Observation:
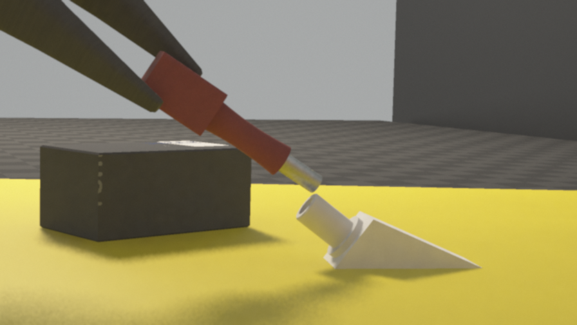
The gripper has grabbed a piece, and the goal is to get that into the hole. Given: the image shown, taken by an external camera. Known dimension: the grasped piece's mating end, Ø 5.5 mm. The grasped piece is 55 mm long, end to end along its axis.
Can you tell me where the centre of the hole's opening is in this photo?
(305, 205)
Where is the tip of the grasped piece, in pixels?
(316, 184)
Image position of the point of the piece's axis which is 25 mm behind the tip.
(243, 135)
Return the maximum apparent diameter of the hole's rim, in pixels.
21
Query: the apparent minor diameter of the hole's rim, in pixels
4
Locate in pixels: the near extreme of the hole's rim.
(307, 207)
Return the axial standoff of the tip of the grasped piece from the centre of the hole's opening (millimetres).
0
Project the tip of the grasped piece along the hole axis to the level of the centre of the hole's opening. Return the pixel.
(317, 185)
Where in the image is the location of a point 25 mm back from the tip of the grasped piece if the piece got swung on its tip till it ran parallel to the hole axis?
(246, 128)
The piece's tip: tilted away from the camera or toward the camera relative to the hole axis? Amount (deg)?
4° away
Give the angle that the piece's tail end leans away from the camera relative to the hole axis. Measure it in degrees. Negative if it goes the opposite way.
-4
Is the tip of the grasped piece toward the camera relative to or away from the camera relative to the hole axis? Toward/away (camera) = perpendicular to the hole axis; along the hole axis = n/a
Away
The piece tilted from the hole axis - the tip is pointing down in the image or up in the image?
Up
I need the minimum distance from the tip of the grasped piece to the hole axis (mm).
7
